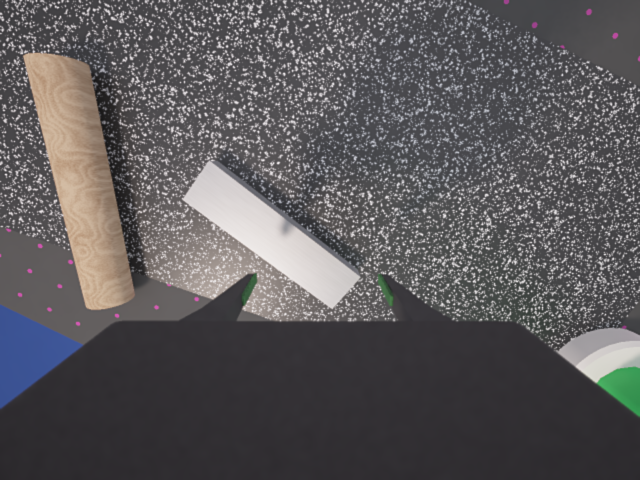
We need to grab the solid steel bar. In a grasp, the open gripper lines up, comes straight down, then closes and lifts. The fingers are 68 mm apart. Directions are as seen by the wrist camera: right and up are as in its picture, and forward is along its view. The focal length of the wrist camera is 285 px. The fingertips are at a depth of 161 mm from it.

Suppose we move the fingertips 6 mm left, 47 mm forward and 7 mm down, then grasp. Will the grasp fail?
Yes

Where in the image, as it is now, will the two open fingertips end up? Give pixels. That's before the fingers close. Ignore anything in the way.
(262, 279) and (355, 279)

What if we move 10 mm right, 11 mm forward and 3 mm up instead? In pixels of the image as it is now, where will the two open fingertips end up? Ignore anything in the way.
(278, 270) and (391, 270)

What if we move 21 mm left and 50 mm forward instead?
(243, 268) and (335, 268)

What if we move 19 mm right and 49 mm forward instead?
(297, 268) and (390, 269)

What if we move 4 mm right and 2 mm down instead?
(264, 281) and (385, 281)

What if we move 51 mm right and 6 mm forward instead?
(346, 276) and (462, 276)

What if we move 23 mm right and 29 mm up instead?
(297, 225) and (418, 225)

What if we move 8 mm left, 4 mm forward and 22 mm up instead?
(244, 239) and (361, 239)

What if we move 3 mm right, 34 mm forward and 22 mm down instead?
(272, 303) and (371, 303)
